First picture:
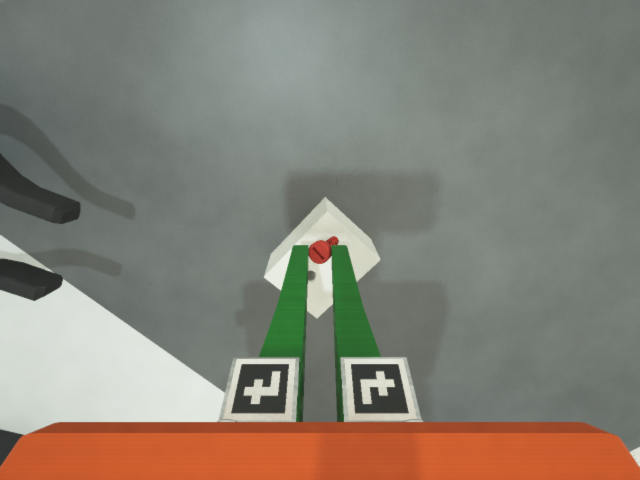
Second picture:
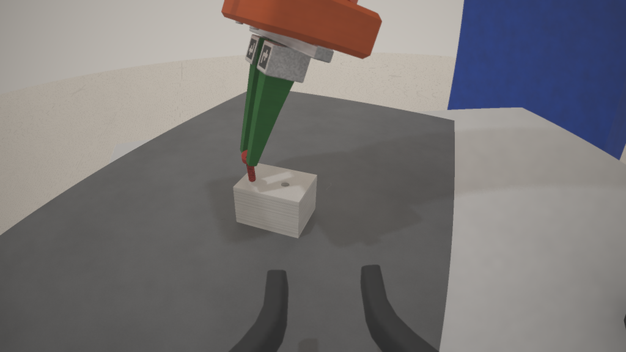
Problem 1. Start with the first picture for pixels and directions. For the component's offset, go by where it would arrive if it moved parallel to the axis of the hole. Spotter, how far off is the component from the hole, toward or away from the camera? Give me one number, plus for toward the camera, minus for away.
+19.0 mm

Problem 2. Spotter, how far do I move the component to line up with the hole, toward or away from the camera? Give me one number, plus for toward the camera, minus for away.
-19.0 mm

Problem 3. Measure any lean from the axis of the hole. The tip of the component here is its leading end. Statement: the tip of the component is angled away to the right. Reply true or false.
true

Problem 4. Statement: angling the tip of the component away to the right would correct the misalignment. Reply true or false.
false

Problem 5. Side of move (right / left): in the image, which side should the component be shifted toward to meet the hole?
Left

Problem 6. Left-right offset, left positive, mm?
-12.8 mm

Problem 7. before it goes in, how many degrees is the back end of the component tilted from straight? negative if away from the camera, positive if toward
+10°

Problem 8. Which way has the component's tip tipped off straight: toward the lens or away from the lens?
Away from the lens, by 10°.
